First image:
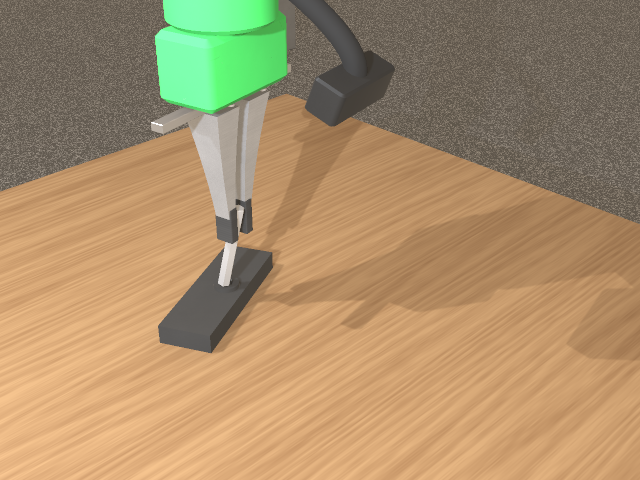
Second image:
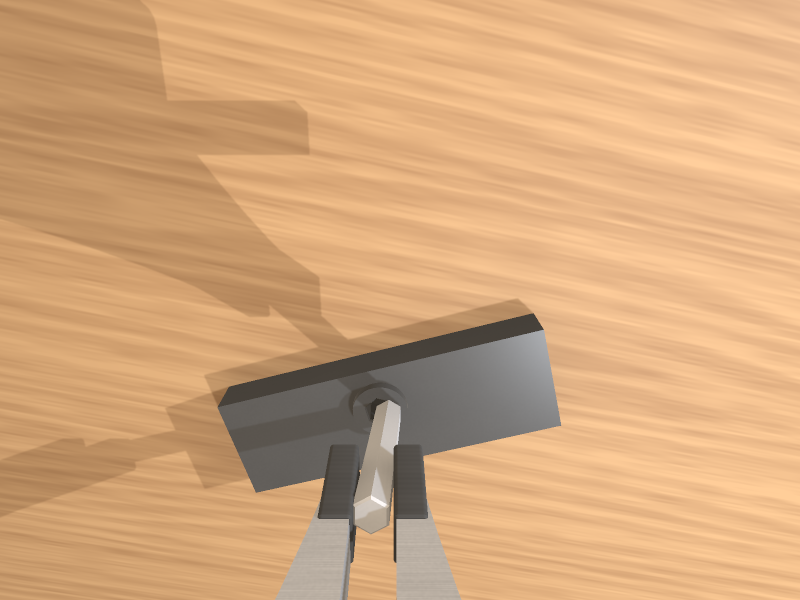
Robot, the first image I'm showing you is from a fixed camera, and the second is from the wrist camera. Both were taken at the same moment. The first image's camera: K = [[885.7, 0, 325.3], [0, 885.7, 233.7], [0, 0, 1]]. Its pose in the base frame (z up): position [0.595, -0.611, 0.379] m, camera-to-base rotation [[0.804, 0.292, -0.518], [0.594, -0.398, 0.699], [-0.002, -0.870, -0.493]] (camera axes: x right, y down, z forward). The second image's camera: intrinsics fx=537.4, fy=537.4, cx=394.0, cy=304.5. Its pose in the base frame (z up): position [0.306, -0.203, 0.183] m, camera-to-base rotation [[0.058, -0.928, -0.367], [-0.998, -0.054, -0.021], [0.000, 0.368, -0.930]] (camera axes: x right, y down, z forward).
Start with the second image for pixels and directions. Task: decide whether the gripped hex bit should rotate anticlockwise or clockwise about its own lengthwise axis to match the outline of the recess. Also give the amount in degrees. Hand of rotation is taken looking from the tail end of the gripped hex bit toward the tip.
Anticlockwise, 15 degrees
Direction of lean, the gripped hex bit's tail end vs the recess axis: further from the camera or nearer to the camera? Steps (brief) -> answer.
If it were straight, the gripped hex bit would be seen about 33° from end-on
It's seen about 20° from end-on
Its tail end leans 33 - 20 = 13° nearer to the camera, so its tip points further from the camera
=> Nearer
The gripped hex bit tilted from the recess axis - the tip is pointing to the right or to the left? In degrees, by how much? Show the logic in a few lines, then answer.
Tip at [388, 412]
50 mm back along its center line: [377, 478]
If it were straight, that would be at [386, 515]
The difference has a component of 10.7 px to the left
At about 3.77 px/mm, that's 10.7 / 3.77 = 2.8 mm
Its tail end leans asin(2.8 / 50) = 3° that way, so its tip points to the right
=> Right, 3 degrees
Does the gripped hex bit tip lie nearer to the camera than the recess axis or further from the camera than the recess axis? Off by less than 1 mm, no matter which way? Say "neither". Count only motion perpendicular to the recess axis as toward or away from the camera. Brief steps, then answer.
The second image: tip at [388, 412], recess at [380, 411]
The first image: tip at [223, 283], recess at [226, 282]
Let g be the gap along the axis, d the offset away from the second image's camera, and s the offset to the right in the second image
s ≈ 3.1 mm
In the second image it looks 0.2 mm out along the axis: 0.54 g + 0.84 d - 0.01 s = 0.2
In the first image it looks -0.4 mm out along the axis: 0.84 g + 0.36 d - 0.39 s = -0.4
Solving: g = 1.2 mm, d = -0.5 mm
=> neither
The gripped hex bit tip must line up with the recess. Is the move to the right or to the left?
Left
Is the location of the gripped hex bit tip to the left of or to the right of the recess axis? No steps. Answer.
Right
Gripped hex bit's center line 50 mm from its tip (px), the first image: [234, 229]
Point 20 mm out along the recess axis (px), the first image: [224, 259]
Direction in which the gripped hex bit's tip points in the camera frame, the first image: [-0.21, 0.81, 0.55]
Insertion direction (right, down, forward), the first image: [0.00, 0.87, 0.49]
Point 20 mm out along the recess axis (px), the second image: [378, 445]
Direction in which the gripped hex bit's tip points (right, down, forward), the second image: [0.05, -0.15, 0.99]
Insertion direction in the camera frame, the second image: [0.00, -0.37, 0.93]
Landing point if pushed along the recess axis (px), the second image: [388, 410]
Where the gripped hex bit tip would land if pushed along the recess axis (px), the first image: [223, 284]
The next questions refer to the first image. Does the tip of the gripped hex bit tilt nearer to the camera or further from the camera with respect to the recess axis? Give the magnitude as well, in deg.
Further, 6 degrees
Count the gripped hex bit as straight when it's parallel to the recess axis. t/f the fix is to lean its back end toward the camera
false
